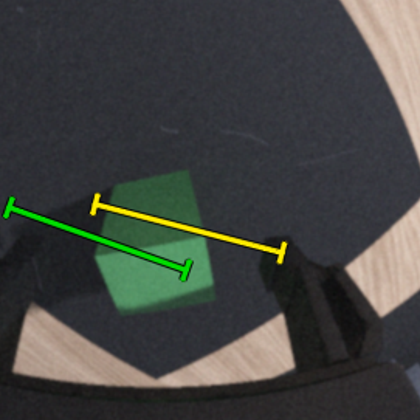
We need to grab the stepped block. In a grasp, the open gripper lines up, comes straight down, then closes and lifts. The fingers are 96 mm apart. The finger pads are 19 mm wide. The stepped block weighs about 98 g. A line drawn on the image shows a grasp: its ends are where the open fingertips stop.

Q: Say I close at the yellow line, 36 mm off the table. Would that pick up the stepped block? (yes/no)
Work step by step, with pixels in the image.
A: Open fingertips: [95, 204] and [282, 252]
Way in: clear.
The fingers overlap it by 29 mm from their tips.
Width at the pads: 47 mm
Once gripped, the pads press on it about 15° from head-on.
Weight: about 98 g
Center of mass: [161, 242], 16 mm horizontally from the middle of where it's gripped
The pads can hold that.
Answer: yes
